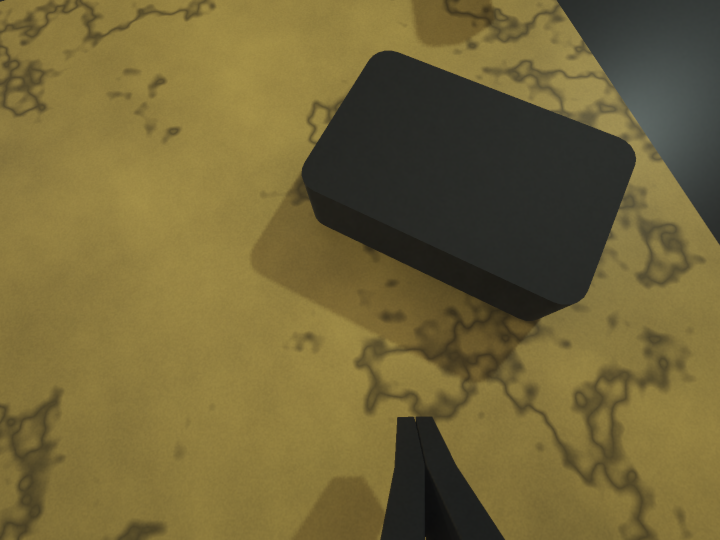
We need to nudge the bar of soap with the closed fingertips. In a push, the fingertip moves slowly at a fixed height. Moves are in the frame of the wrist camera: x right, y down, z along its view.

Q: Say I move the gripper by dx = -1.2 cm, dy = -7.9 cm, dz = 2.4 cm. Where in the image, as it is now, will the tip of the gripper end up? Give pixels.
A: [368, 172]

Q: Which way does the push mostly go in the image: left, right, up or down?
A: up

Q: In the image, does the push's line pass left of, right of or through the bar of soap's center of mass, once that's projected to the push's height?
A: Left of it

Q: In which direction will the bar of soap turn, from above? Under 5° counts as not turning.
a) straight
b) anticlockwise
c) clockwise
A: c
